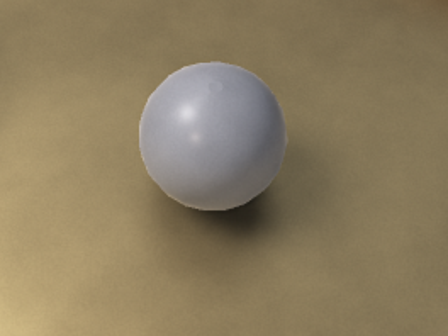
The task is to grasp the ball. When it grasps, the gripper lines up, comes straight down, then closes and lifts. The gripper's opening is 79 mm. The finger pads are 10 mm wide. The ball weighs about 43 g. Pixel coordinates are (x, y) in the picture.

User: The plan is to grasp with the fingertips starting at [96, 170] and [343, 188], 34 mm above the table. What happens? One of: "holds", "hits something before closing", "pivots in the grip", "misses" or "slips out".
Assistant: slips out
